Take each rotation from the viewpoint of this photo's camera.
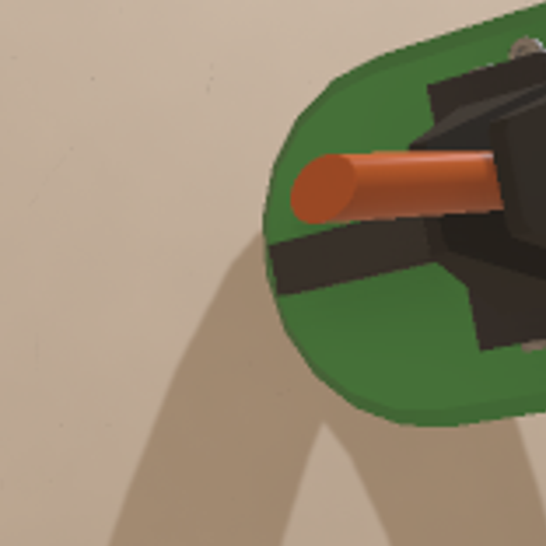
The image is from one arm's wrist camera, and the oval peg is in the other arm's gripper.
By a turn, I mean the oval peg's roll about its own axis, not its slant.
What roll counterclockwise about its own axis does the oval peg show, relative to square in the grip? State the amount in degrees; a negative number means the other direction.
22.2
